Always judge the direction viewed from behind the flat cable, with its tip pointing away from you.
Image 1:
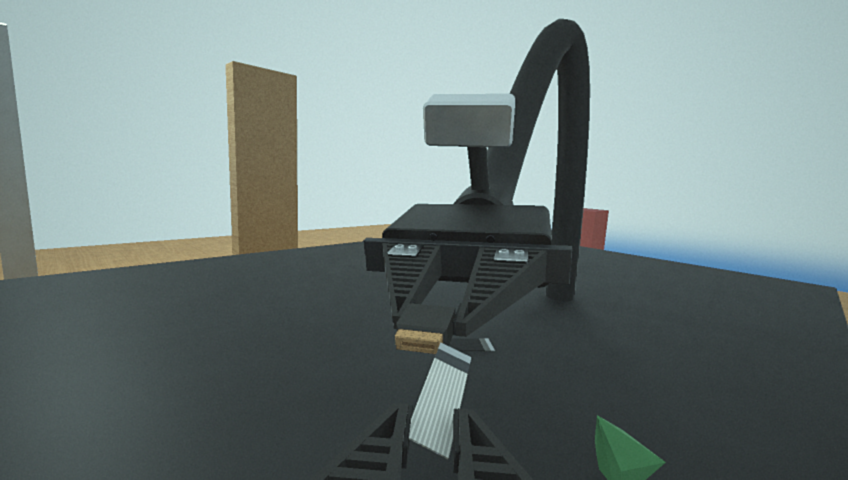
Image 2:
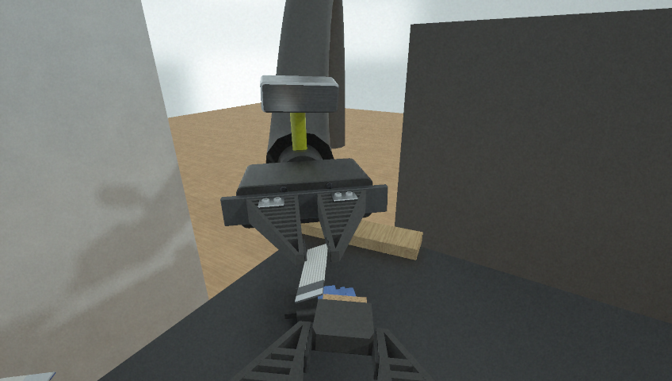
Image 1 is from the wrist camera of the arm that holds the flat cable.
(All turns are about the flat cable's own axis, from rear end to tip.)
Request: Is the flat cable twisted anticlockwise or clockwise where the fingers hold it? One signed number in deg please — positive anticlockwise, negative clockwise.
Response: -19

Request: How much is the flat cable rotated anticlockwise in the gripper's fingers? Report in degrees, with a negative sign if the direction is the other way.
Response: -19
